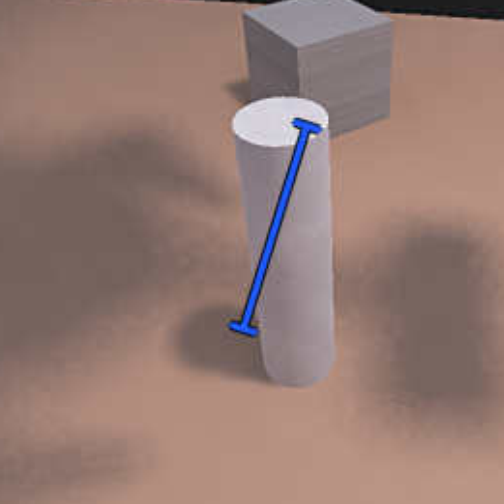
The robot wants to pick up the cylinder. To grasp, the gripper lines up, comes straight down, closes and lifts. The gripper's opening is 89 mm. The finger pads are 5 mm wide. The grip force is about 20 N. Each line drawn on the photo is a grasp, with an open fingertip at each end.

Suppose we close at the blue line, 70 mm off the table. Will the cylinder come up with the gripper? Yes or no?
Yes
